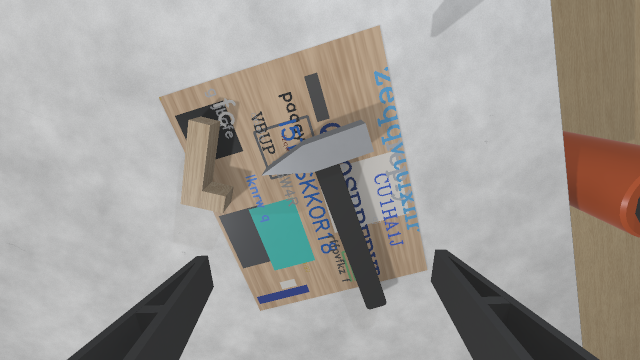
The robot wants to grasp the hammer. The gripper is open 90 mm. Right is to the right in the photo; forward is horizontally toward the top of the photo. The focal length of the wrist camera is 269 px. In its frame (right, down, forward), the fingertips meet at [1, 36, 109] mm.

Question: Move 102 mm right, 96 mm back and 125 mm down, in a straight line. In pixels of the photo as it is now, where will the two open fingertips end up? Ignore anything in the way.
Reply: [378, 268] and [471, 266]

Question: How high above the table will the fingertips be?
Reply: 42 mm

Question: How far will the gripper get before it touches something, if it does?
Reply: All the way
